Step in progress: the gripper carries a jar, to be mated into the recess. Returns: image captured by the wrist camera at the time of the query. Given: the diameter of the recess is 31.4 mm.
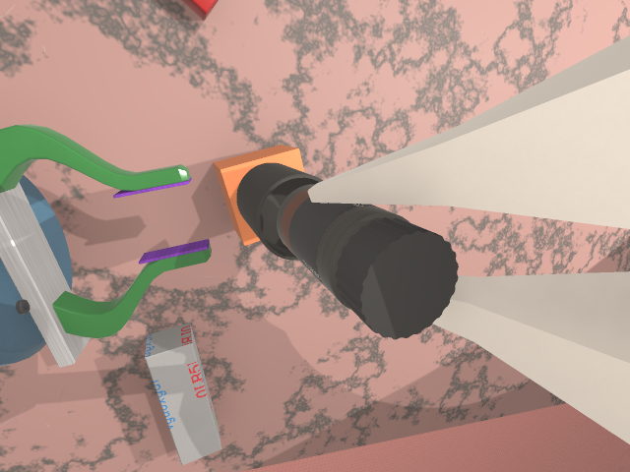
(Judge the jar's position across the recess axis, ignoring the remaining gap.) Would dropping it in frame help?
Yes

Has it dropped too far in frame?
No

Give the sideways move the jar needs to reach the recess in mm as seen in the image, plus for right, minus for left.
-2.0 mm

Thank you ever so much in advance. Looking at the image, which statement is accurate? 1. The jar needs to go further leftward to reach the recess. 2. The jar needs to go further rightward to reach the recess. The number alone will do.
1
